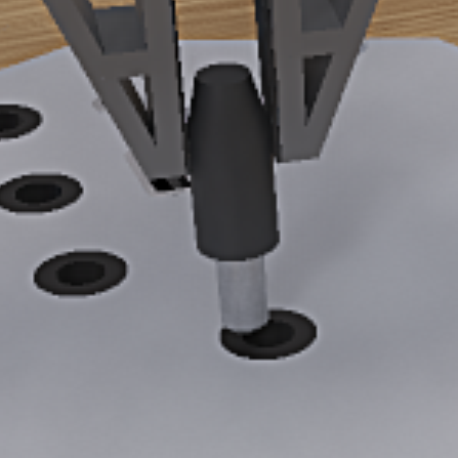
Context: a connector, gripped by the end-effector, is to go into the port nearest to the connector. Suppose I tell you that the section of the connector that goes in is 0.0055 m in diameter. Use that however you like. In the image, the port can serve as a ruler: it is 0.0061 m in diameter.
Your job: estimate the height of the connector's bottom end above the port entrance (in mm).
1.4 mm
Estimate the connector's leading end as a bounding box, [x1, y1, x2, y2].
[229, 316, 262, 333]
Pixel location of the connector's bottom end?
(245, 325)
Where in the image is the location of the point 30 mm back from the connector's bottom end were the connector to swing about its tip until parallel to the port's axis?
(231, 93)
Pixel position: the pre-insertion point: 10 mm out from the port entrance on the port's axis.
(264, 260)
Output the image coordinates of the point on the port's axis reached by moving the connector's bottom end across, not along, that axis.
(267, 324)
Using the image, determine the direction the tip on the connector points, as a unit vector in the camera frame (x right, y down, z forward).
[0.00, 0.90, 0.44]
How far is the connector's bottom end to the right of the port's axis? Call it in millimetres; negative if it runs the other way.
-2.6
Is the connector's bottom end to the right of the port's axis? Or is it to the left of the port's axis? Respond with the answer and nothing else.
left
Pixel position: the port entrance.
(268, 334)
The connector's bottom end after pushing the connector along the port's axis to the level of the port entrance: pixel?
(246, 335)
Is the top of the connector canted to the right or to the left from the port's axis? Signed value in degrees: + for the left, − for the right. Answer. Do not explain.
+1.4
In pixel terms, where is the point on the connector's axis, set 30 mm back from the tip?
(224, 90)
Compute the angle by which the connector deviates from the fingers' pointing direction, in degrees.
0.0°
